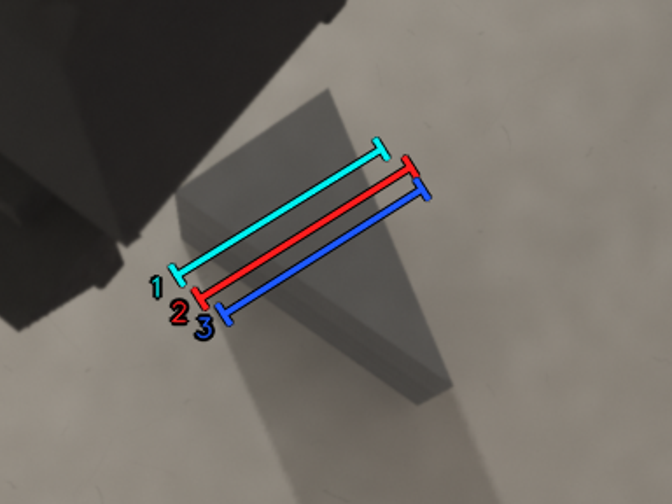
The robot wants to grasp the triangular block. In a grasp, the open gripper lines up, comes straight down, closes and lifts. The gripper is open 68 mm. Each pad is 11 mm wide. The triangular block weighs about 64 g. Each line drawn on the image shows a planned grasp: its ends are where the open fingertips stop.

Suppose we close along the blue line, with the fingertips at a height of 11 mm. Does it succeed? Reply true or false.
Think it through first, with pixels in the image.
Open fingertips: (223, 314) and (421, 189)
Way in: clear.
The fingers overlap it by 25 mm from their tips.
Width at the pads: 34 mm
Once gripped, the pads press on it about 15° from head-on.
Weight: about 64 g
Center of mass: (308, 240), 3 mm horizontally from the middle of where it's gripped
The pads can hold that.
Answer: true
